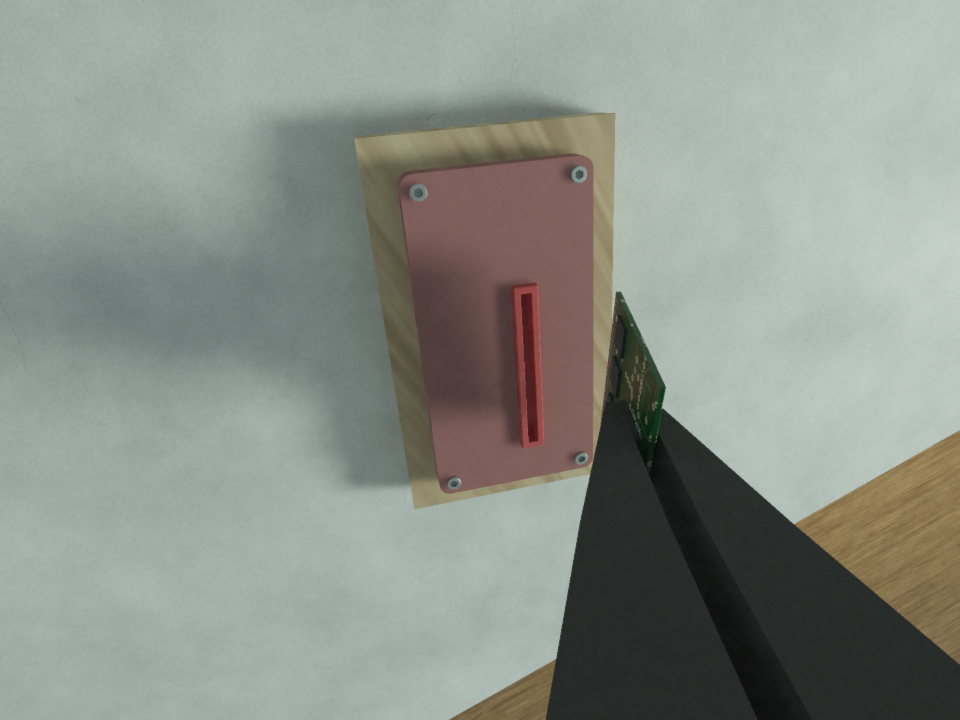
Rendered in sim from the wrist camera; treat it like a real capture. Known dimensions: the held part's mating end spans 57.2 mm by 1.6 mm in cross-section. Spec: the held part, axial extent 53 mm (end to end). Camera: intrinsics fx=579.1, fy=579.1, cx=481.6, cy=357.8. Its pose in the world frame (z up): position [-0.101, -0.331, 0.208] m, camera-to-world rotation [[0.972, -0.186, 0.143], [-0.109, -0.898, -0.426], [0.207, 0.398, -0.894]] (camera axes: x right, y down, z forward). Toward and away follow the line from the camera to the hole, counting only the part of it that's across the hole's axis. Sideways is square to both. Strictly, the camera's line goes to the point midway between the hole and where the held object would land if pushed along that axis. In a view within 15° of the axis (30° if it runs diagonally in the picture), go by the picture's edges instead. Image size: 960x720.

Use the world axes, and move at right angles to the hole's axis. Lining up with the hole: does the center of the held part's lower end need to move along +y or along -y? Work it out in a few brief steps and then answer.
Move right ≈ -22.0 mm, along [0.85, 0.52, 0.00]
Move to the far side ≈ -8.6 mm, along [0.52, -0.85, 0.00]
y: -22.0 × 0.52 + -8.6 × -0.85 = -4.1 mm
Answer: -y

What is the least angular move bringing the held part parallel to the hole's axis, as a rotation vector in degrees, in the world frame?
[-6, 13, 0]

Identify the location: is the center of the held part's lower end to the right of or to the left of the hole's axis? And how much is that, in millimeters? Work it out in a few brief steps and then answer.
Leading end at (609, 368), hole at (530, 372)
Gap along the axis ≈ 16.5 mm
Pushed straight in, it lands at (590, 349)
Its miss has a component of 61.3 px right
Scale that way ≈ 2.79 px/mm
Offset = 61.3 / 2.79 = 22.0 mm
Answer: right, 22.0 mm

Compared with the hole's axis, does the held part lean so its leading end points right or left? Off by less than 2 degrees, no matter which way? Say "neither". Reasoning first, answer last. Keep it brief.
Leading end at (609, 368)
10 mm back along its center line: (614, 385)
If it were straight, that would be at (621, 381)
The difference has a component of 7.7 px left
At about 3.14 px/mm, that's 7.7 / 3.14 = 2.5 mm
Its rear end leans asin(2.5 / 10) = 14° that way, so its leading end points right
Answer: right

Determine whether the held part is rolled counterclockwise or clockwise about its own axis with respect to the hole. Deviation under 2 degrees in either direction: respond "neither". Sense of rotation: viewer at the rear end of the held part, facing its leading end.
clockwise

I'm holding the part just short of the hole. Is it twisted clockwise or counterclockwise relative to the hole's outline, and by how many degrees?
Clockwise, 3 degrees.

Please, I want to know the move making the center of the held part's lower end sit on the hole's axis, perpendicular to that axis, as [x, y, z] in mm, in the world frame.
[-23.2, -4.2, 0.0]

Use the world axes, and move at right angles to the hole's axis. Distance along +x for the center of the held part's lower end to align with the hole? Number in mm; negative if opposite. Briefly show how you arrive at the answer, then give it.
Move right ≈ -22.0 mm, along [0.85, 0.52, 0.00]
Move to the far side ≈ -8.6 mm, along [0.52, -0.85, 0.00]
x: -22.0 × 0.85 + -8.6 × 0.52 = -23.2 mm
Answer: -23.2
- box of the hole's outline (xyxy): [520, 293, 538, 442]
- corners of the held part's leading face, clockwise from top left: (615, 293), (620, 293), (603, 433), (599, 433)
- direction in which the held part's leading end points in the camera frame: [0.01, -0.52, 0.85]
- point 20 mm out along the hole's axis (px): (547, 397)
